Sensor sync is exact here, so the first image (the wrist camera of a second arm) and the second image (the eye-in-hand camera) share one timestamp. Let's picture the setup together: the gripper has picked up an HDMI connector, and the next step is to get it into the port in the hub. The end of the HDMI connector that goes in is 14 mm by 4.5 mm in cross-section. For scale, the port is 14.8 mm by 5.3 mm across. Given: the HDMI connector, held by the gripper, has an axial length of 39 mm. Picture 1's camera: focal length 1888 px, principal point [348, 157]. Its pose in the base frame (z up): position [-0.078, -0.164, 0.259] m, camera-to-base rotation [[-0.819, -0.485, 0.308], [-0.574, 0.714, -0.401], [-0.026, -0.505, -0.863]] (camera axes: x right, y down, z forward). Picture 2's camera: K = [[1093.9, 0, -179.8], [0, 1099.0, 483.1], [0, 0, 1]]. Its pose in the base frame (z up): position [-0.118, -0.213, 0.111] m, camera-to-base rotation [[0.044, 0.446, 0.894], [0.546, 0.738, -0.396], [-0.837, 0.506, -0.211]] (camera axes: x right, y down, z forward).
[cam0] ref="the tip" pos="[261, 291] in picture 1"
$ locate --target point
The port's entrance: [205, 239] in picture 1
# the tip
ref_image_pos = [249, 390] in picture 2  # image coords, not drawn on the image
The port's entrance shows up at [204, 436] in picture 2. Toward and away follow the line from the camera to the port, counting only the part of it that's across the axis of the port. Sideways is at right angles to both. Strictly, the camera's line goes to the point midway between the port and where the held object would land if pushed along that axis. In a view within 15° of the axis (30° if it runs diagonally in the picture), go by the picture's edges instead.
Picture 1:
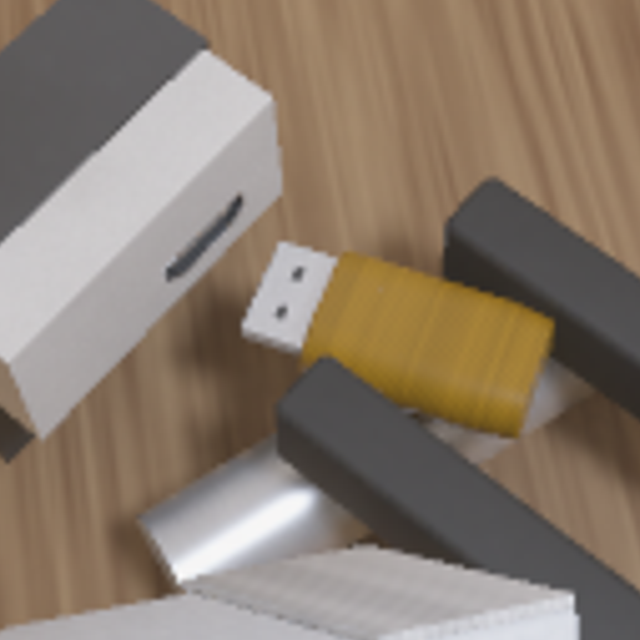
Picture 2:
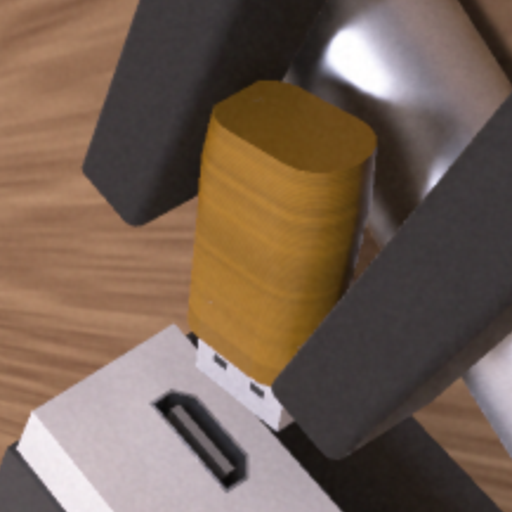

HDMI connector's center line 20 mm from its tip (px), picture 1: [401, 336]
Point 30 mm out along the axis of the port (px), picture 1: [376, 369]
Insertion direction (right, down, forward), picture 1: [-0.77, -0.54, 0.34]
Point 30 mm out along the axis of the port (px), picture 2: [295, 318]
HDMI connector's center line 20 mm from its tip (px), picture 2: [268, 269]
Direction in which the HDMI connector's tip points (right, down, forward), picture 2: [0.19, 0.60, 0.77]
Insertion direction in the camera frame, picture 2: [0.00, 0.38, 0.92]
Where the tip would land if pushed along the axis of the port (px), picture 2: [222, 424]
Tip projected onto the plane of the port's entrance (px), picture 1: [207, 250]
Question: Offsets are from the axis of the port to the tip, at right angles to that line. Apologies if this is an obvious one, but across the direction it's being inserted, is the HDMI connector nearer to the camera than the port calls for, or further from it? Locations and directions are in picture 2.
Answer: further
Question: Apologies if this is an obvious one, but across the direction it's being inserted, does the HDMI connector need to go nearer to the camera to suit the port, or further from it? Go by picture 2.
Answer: nearer
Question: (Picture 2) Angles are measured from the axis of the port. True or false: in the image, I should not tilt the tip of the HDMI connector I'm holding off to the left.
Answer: False
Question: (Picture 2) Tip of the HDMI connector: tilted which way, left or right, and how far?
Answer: 19° to the right
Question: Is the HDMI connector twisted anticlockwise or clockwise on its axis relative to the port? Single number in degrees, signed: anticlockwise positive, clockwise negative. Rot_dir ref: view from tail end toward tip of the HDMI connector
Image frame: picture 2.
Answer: -2
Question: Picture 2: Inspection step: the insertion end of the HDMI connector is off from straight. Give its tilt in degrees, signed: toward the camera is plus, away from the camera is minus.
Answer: 4°
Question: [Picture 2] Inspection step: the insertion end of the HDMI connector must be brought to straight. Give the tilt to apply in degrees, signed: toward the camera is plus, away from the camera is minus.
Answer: -4°
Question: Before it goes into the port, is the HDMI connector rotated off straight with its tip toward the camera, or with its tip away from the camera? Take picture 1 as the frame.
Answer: It's rotated with its tip toward the camera.
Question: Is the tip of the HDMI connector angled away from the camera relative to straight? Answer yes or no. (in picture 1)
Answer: no
